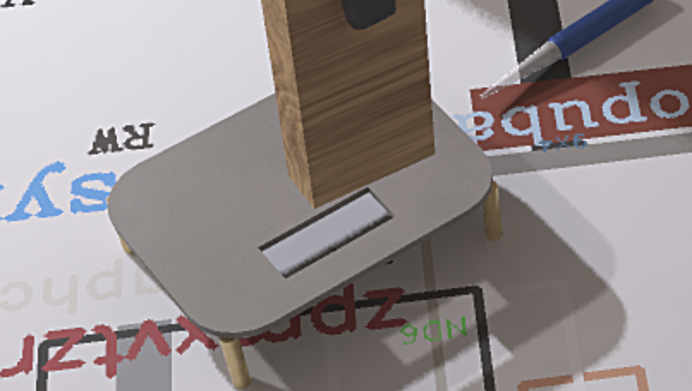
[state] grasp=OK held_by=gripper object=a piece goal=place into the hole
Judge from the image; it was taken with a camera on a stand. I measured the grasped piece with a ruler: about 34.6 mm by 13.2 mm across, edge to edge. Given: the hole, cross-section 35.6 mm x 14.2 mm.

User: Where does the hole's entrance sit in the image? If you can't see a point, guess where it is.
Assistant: (327, 231)
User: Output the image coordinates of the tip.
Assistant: (362, 165)
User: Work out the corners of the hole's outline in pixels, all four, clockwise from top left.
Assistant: (257, 247), (367, 186), (396, 216), (285, 279)
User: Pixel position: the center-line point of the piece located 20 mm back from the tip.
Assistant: (356, 109)
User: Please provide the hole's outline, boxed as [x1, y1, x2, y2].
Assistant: [257, 186, 396, 279]
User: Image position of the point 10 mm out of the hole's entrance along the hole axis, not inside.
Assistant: (322, 208)
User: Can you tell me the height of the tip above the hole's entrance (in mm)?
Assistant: 44 mm
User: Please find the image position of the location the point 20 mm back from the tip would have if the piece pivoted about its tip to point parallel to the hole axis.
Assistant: (352, 110)
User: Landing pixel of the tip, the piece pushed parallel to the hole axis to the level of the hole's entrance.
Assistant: (382, 272)
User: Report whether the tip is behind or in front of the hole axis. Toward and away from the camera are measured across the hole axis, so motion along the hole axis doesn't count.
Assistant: in front
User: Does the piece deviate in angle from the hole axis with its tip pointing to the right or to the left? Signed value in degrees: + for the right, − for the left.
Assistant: -3
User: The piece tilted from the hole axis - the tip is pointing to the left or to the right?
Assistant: left
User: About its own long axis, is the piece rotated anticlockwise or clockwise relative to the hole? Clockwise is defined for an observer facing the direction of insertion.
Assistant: clockwise
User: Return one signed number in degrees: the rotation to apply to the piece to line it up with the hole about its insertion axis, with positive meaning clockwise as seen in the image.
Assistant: -3
